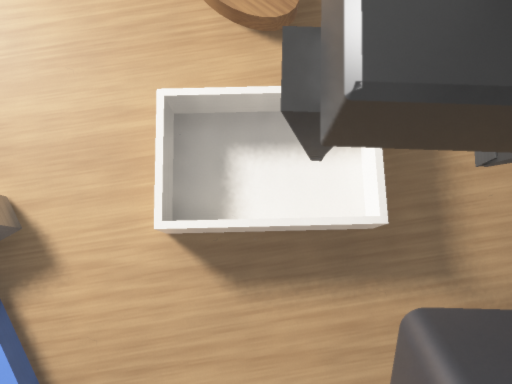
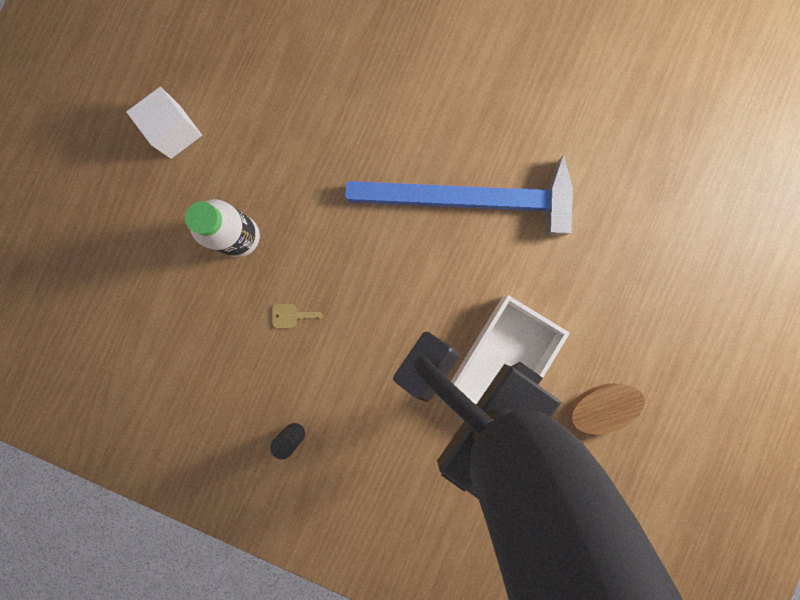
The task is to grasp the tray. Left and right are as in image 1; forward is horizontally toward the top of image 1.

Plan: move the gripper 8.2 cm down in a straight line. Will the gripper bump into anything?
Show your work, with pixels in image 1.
Path of the gripper's tip: [397, 156] to [355, 189]
Height above the table: 5.8 cm to -2.3 cm
After 5.6 cm, a finger hits the tray at [305, 185].
Answer: Yes
